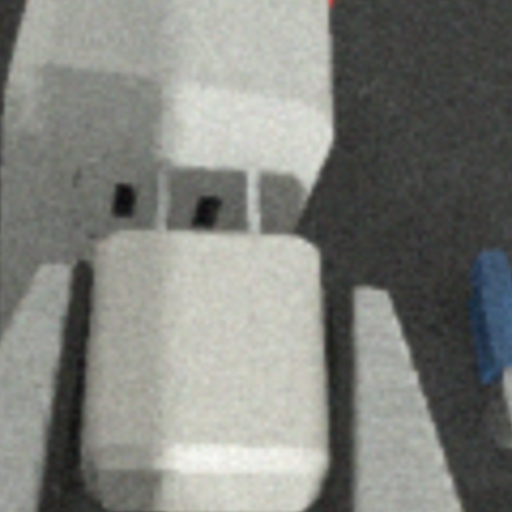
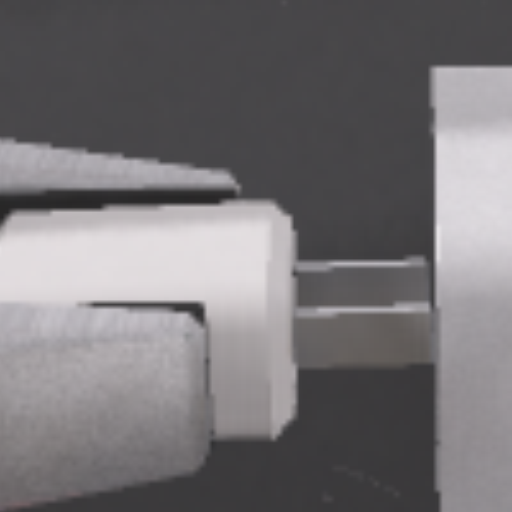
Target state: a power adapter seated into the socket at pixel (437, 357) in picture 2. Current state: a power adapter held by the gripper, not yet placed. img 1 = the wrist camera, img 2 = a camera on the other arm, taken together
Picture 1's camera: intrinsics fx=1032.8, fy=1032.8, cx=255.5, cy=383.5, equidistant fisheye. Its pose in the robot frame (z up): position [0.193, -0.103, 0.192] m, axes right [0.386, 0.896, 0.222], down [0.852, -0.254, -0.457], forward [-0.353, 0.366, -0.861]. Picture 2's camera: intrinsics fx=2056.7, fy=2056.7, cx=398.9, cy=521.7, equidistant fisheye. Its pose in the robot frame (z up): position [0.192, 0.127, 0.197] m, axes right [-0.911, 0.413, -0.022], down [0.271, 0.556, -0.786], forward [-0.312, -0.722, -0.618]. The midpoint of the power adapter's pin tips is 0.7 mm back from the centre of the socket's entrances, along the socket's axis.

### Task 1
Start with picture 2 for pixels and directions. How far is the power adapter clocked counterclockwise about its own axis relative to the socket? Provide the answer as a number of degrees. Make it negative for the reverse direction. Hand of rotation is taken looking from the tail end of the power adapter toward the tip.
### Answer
8
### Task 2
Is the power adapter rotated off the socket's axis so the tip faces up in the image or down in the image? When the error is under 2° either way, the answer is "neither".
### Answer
neither
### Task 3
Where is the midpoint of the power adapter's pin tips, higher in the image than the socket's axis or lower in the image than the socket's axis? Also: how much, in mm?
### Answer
Higher, 5 mm
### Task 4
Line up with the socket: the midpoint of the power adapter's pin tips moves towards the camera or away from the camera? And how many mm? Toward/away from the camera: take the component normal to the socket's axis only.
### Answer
Away, 9 mm
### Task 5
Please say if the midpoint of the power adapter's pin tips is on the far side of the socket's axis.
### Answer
No
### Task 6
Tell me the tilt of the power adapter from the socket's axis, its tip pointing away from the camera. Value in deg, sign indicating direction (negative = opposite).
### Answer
2
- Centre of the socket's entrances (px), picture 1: (165,207)
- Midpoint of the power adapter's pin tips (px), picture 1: (207,177)
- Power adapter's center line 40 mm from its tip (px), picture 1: (204,424)
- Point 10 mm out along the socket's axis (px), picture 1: (160,260)
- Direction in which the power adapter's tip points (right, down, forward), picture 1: [-0.01, -0.88, 0.47]
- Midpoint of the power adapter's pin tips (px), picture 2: (431,310)
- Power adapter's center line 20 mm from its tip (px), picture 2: (249,316)
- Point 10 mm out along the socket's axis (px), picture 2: (350,358)
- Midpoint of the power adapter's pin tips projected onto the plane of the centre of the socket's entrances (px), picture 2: (437,310)
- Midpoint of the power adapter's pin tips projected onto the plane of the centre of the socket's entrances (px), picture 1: (208,173)
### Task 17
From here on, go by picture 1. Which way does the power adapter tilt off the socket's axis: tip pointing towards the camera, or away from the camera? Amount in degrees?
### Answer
0°
